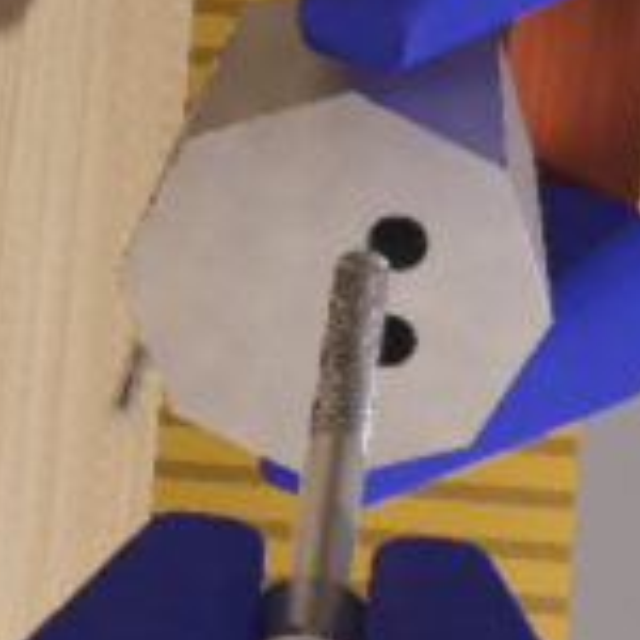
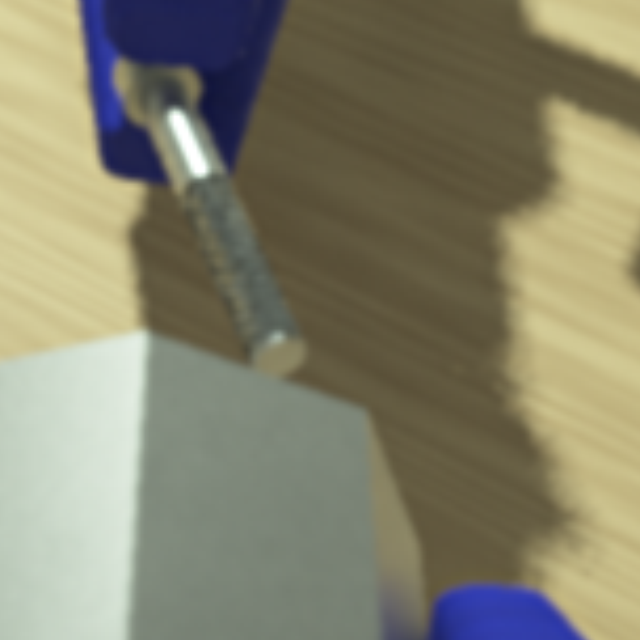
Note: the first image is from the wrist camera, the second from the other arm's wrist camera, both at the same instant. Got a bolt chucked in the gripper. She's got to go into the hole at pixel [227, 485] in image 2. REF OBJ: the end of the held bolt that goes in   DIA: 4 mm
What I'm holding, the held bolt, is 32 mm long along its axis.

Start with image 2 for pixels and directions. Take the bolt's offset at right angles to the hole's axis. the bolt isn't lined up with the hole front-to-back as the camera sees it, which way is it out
back, away from the camera
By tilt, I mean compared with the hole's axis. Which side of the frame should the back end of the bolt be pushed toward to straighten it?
Right
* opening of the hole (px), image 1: [397, 243]
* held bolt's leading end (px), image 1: [362, 268]
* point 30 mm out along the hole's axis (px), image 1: [380, 446]
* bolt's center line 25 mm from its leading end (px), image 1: [320, 557]
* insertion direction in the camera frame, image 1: [0.04, -0.43, 0.90]
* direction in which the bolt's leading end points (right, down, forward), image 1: [0.09, -0.69, 0.72]
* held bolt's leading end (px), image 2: [280, 358]
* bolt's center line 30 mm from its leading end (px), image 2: [156, 84]
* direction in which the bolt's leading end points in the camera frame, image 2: [0.29, 0.68, -0.68]
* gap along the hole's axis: 12.4 mm
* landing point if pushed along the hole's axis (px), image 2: [282, 513]
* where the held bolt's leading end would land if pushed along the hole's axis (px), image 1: [371, 199]
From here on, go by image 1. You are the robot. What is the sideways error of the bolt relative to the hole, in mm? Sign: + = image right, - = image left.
-2.4 mm
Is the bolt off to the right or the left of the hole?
It's off to the left.
